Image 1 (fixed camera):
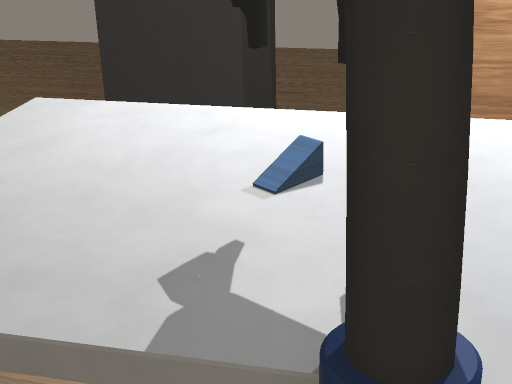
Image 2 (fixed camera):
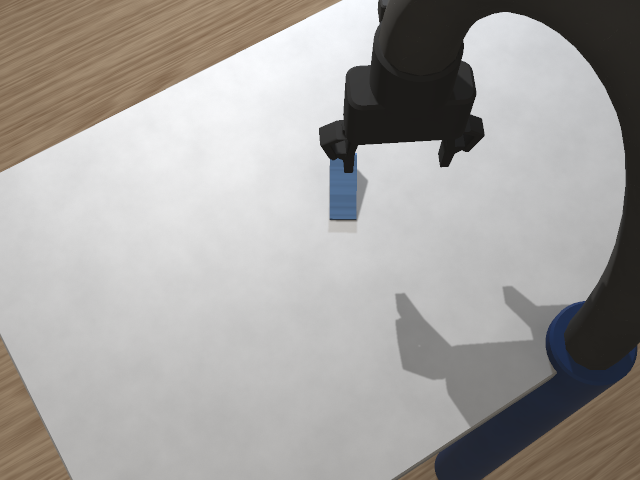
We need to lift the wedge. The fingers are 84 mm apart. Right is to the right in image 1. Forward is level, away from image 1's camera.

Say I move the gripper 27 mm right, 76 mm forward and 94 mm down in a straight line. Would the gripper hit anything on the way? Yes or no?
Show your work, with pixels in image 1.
Path of the gripper's tip: (301, 53) to (324, 133)
Height above the table: 134 mm to 39 mm
Nothing is in the way.
Answer: No
